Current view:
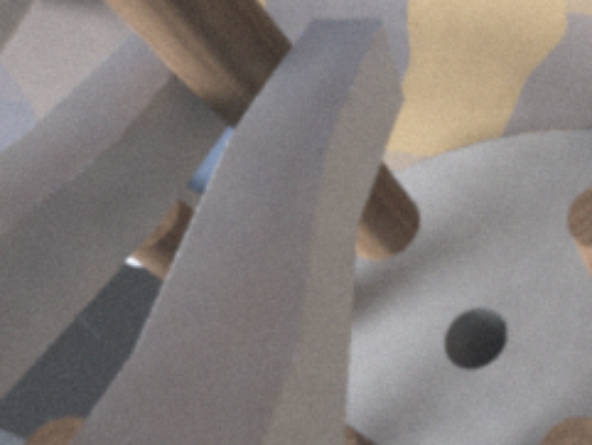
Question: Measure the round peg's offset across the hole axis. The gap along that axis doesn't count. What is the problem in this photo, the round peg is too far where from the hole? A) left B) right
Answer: B
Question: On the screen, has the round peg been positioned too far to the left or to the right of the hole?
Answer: It has been positioned too far to the right.
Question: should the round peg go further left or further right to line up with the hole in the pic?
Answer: further left
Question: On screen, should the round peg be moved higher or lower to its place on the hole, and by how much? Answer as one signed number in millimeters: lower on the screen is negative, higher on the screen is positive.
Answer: +3.7 mm
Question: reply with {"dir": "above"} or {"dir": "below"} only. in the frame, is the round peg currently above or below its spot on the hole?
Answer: {"dir": "below"}
